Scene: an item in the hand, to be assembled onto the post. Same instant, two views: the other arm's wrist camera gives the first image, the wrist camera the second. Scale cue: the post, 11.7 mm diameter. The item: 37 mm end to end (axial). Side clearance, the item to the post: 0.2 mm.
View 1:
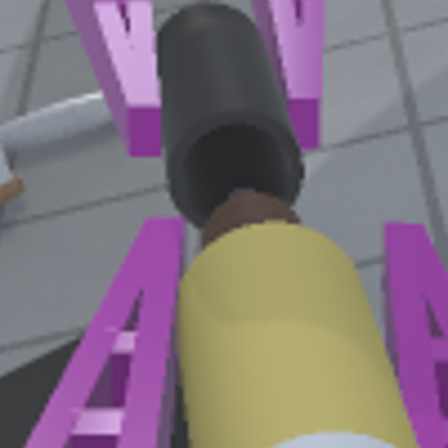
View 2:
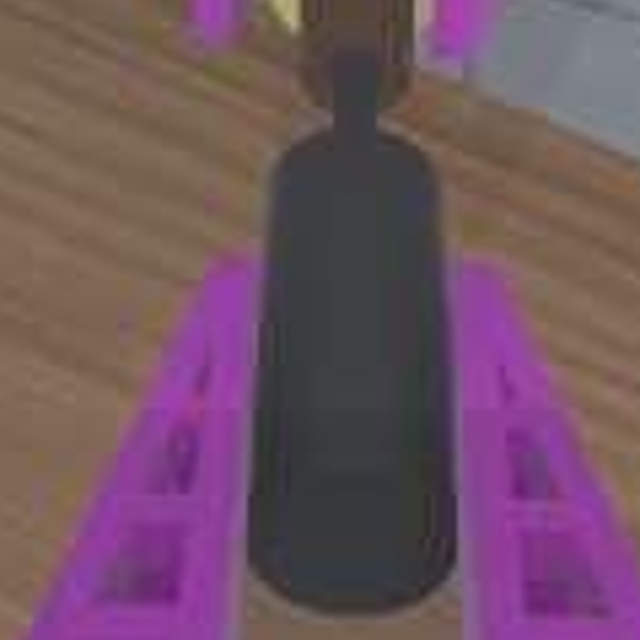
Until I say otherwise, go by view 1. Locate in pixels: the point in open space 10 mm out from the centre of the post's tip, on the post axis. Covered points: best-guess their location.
(234, 163)

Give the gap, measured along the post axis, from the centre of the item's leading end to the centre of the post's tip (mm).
7.0 mm

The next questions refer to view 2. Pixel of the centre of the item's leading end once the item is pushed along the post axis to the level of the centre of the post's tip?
(355, 139)

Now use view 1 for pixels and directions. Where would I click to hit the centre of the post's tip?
(243, 202)

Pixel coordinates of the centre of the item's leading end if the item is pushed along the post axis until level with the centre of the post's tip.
(242, 202)

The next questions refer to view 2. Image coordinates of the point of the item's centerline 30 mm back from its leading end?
(352, 467)

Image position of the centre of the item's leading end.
(355, 192)

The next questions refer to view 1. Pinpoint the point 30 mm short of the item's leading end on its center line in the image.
(212, 77)

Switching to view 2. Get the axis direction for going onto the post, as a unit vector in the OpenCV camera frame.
[0.03, -0.51, 0.86]

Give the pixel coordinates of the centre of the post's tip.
(355, 139)

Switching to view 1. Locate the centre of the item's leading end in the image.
(236, 175)

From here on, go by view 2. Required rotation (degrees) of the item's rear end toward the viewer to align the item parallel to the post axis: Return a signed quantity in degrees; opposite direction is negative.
0
